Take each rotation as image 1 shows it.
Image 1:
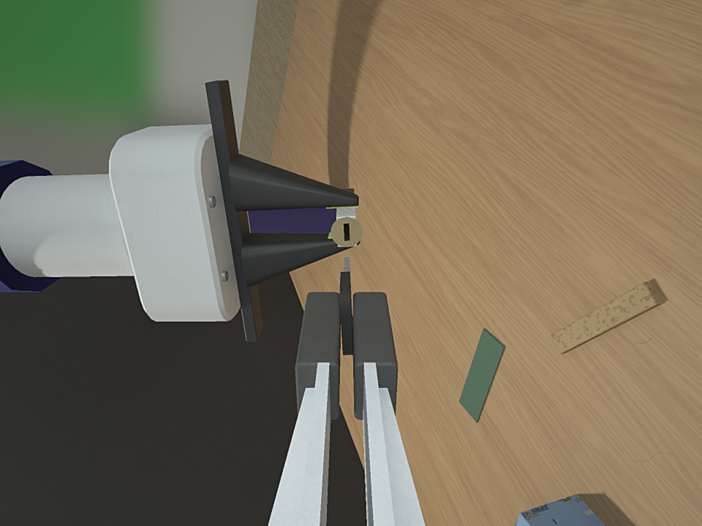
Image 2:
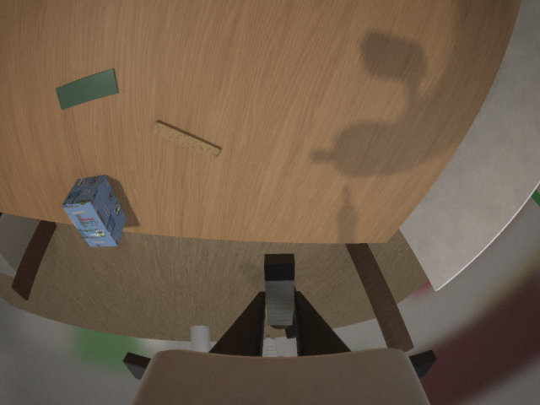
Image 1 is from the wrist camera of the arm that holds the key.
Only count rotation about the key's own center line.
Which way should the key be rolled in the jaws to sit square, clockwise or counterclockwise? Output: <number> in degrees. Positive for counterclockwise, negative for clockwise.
-3
